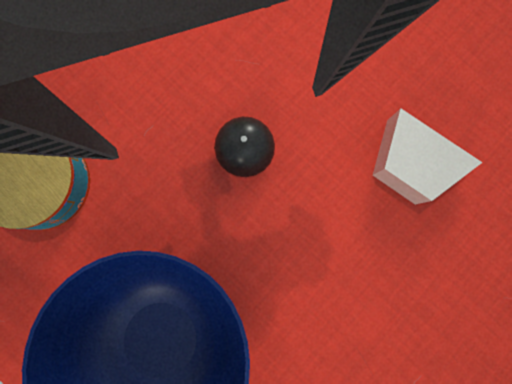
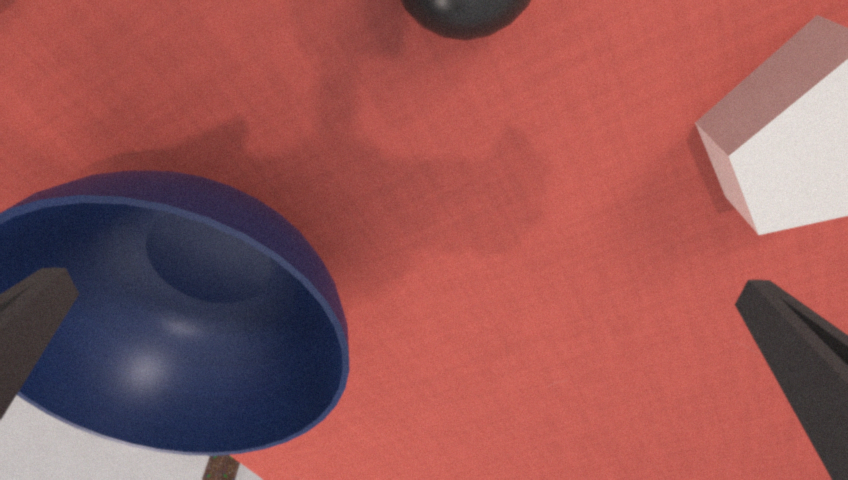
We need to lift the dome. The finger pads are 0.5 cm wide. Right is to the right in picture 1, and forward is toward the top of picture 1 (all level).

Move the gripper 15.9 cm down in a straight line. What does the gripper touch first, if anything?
The table
